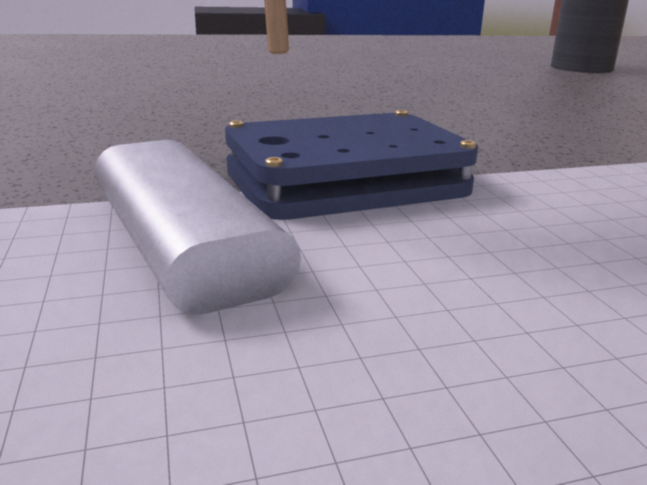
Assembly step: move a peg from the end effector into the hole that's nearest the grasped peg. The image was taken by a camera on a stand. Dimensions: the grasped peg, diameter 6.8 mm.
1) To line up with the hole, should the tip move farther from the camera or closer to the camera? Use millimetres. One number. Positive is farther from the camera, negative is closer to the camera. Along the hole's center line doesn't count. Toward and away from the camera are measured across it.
3
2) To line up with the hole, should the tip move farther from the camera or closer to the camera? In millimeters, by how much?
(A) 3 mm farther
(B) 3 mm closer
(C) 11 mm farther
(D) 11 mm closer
A
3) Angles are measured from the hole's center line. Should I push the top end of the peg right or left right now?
Right
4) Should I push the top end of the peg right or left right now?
Right
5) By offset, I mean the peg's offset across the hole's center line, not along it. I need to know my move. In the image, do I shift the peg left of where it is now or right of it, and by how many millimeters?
Right of it, 4 mm
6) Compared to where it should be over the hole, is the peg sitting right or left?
left
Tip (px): (278, 53)
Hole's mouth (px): (290, 155)
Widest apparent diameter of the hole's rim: 20 px
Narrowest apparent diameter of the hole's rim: 6 px
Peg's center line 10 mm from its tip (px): (276, 20)
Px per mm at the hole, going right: 2.8
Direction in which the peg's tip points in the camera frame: [0.04, 0.91, 0.41]
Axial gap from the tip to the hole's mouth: 35 mm
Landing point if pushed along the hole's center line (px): (279, 158)
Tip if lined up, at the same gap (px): (290, 52)
